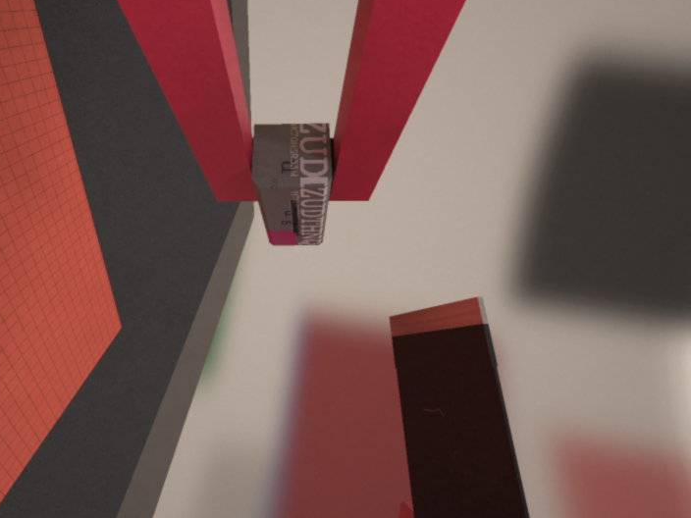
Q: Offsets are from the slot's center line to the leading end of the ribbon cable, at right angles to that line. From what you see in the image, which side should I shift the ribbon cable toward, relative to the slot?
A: The left
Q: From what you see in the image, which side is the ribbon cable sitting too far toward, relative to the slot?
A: The right
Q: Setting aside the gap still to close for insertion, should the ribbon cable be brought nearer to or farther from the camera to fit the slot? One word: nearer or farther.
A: farther
